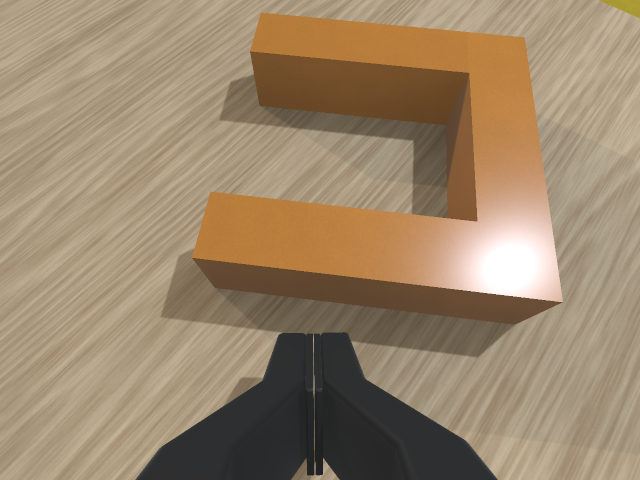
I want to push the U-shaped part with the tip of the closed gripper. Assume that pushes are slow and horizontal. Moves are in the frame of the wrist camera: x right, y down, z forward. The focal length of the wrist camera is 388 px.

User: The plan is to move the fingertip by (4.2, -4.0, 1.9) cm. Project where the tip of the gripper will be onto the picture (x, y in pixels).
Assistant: (446, 224)

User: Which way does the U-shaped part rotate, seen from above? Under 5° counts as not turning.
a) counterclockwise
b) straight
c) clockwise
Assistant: a

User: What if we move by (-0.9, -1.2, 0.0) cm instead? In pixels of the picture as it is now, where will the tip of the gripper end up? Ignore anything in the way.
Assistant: (279, 324)
